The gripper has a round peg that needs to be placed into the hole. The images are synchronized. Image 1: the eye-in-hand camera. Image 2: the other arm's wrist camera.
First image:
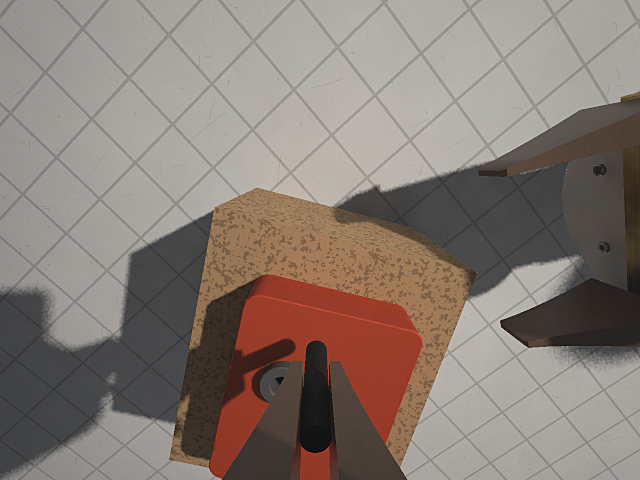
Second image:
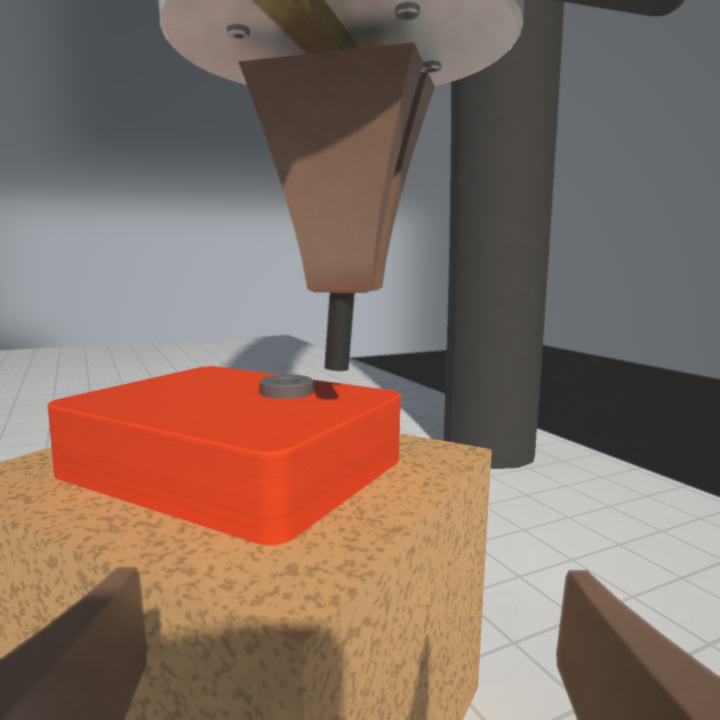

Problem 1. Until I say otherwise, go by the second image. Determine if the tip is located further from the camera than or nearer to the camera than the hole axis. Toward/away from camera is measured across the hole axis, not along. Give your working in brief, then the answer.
The second image: tip at (336, 368), hole at (286, 379)
The first image: tip at (316, 350), hole at (281, 387)
Let g be the gap along the axis, d the offset away from the second image's camera, and s the offset to the right in the second image
s ≈ 13.8 mm
In the second image it looks 2.7 mm out along the axis: 0.98 g + 0.22 d - 0.01 s = 2.7
In the first image it looks 9.0 mm across the axis (right is positive): -0.87 d - 0.49 s = 9.0
Solving: g = 7.0 mm, d = -18.1 mm
So: Nearer
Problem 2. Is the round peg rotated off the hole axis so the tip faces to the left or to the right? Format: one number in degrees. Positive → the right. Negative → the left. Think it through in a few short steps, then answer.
Tip at (336, 368)
10 mm back along its center line: (339, 331)
If it were straight, that would be at (336, 330)
The difference has a component of 2.7 px to the right
At about 3.85 px/mm, that's 2.7 / 3.85 = 0.7 mm
Its tail end leans asin(0.7 / 10) = 4° that way, so its tip points to the left
So: -4
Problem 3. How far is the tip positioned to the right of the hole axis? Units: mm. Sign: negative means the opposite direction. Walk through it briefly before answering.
Tip at (336, 368), hole at (286, 379)
Gap along the axis ≈ 6.9 mm
Pushed straight in, it lands at (336, 393)
Its miss has a component of 49.6 px to the right
Scale that way ≈ 3.58 px/mm
Offset = 49.6 / 3.58 = 13.9 mm
So: +13.9
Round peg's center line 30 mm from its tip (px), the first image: (315, 418)
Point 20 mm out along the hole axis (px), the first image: (273, 435)
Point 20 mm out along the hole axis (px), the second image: (285, 311)
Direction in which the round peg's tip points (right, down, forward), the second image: [-0.08, 0.98, 0.20]
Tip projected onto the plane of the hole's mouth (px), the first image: (316, 338)
